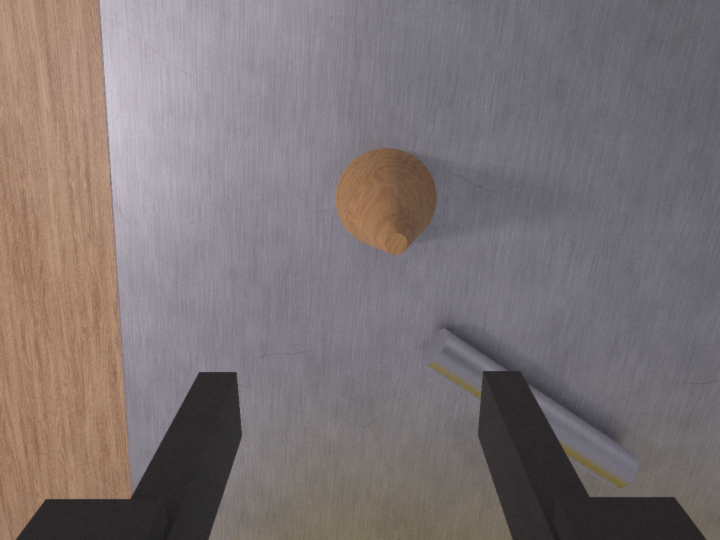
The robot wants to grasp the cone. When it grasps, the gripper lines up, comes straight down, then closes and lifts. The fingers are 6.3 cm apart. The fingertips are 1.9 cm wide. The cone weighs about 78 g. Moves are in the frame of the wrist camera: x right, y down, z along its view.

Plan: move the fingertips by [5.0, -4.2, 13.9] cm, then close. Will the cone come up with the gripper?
No.

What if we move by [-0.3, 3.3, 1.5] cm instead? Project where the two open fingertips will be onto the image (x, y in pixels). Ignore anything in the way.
[240, 503] and [456, 502]

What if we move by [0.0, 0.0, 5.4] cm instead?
[272, 366] and [447, 365]

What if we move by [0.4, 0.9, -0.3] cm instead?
[254, 439] and [498, 438]

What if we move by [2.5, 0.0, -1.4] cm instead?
[334, 415] and [598, 414]

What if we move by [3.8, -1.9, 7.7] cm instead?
[377, 309] and [533, 309]

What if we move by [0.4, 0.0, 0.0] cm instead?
[257, 401] and [495, 401]

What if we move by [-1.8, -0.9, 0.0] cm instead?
[174, 368] and [412, 367]
